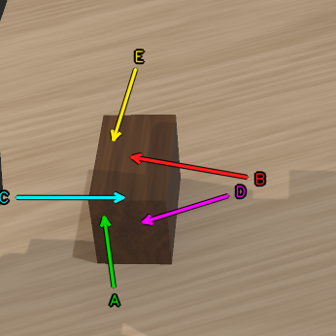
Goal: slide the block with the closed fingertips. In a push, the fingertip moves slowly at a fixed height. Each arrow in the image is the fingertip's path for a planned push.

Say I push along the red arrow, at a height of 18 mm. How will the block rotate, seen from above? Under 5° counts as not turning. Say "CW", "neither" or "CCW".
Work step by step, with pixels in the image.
The push goes from [246, 177] to [132, 157].
In the image, it goes mostly left.
The center of mass is at [137, 188]. Projected to the push's height, it's at [136, 183].
The push's line passes above the center of mass.
Pushing left, above the center of mass, turns it counterclockwise.
Answer: CCW
